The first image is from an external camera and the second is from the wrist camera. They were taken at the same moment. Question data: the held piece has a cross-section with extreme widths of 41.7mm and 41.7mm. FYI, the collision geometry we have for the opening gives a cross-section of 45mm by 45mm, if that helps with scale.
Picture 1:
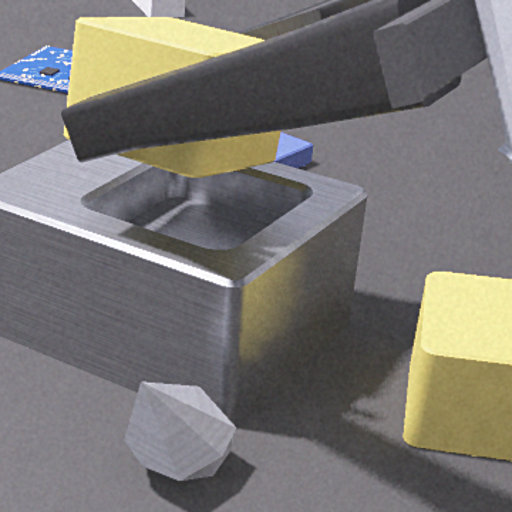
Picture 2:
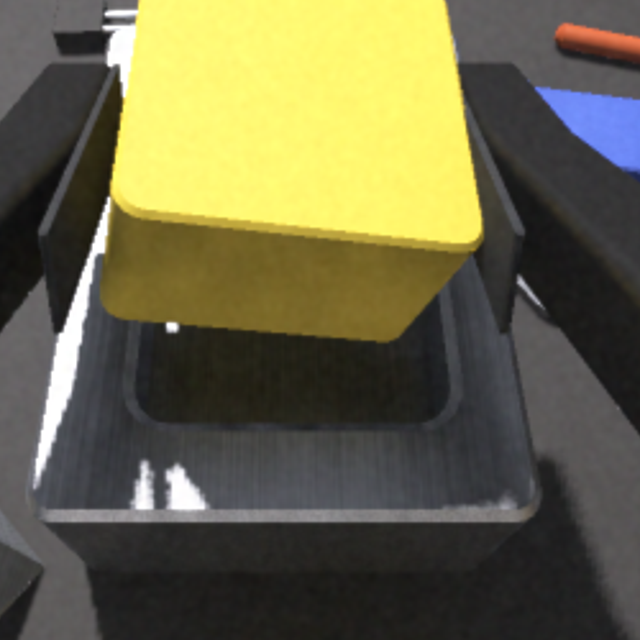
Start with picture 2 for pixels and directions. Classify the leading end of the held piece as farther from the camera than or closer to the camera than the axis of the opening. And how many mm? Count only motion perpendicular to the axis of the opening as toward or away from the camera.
farther, 5.7 mm
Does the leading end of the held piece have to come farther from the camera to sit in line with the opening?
no
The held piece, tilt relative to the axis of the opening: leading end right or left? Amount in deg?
left, 13 deg
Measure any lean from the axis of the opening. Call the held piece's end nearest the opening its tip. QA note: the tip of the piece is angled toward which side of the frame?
Left
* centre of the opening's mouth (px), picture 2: (291, 268)
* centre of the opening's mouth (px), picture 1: (197, 195)
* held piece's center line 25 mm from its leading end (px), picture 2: (298, 93)
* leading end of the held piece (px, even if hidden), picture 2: (259, 194)
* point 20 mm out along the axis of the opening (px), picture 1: (201, 120)
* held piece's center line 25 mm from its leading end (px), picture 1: (187, 46)
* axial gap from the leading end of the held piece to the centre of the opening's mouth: 12.6 mm
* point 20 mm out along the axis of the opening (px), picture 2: (292, 202)
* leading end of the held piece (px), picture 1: (171, 149)
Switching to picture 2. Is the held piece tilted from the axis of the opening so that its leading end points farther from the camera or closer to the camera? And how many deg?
farther, 1 deg
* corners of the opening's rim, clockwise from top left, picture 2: (159, 148), (421, 148), (456, 420), (128, 420)
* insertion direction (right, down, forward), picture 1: [-0.01, 0.77, 0.63]
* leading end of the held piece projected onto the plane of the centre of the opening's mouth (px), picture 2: (260, 236)
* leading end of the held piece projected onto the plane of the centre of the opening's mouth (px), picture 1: (169, 196)
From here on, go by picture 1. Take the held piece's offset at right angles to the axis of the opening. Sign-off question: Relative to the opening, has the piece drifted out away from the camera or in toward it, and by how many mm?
In toward the camera, 1.0 mm
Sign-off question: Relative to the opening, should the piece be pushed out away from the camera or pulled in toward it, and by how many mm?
Out away from the camera, 1.0 mm
